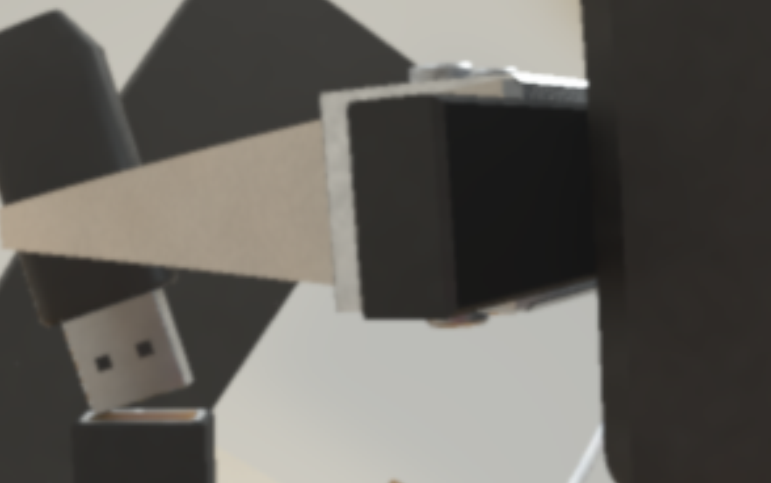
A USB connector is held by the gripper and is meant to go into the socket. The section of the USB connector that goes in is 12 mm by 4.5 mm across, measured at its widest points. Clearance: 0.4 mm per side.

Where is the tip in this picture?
(143, 399)
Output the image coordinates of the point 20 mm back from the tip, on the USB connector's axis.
(90, 240)
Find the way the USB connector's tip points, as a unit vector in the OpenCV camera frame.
[0.31, 0.93, 0.21]
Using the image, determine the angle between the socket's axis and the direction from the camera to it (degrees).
79°
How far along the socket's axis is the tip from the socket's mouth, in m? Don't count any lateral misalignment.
0.002 m
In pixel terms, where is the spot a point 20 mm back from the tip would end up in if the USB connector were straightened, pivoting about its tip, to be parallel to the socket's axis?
(139, 231)
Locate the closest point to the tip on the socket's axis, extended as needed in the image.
(143, 399)
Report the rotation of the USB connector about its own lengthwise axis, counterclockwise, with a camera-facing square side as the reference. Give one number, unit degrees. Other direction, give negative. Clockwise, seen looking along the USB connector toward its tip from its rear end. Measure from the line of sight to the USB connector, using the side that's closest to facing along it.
-15
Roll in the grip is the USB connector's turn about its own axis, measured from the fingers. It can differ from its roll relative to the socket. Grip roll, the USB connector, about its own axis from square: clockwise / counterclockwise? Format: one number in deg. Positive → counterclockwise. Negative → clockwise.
29
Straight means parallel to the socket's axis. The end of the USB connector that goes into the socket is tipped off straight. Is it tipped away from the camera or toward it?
toward
